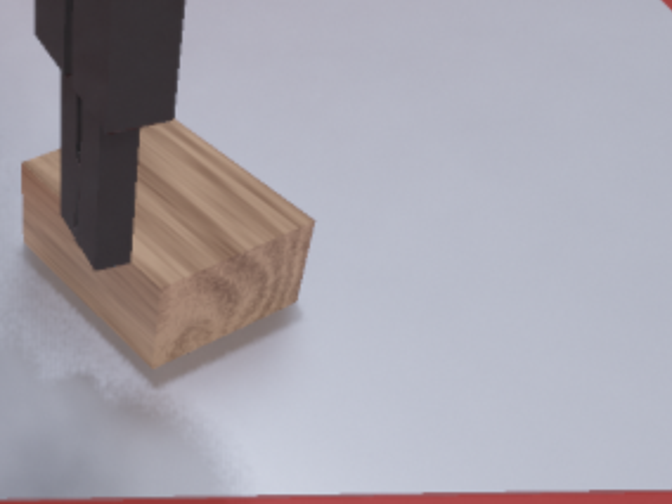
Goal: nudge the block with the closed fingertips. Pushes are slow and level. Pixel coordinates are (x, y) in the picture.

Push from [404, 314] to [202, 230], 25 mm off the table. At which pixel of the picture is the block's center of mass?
[158, 231]

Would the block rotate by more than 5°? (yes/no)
no
